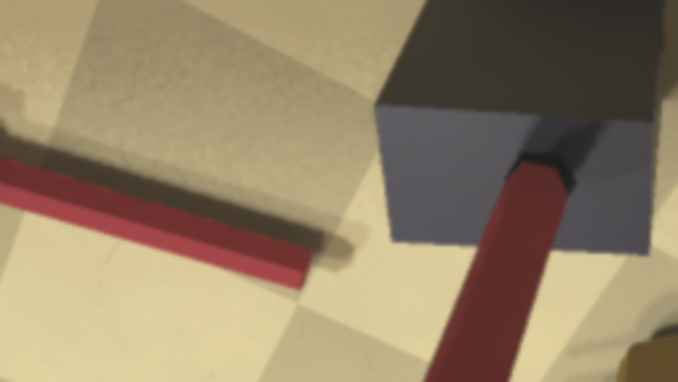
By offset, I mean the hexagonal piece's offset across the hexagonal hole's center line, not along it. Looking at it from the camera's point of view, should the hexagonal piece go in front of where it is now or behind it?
behind

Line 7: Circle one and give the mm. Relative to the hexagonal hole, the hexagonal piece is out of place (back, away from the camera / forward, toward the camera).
Forward, toward the camera, 1 mm

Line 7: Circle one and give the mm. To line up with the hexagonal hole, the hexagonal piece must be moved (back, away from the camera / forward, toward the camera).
Back, away from the camera, 1 mm

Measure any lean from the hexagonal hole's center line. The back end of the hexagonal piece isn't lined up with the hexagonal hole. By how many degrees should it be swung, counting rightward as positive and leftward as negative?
+3°

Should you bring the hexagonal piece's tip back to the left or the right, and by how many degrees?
The left, 3°

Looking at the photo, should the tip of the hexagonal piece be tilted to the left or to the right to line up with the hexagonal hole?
To the left.

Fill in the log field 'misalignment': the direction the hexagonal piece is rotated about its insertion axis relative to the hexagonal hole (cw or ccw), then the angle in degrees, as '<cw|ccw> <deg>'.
cw 8

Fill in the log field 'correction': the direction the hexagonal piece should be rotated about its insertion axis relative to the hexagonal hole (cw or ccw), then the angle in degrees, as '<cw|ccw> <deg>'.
ccw 8

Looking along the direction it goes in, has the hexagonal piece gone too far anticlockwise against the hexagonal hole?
No
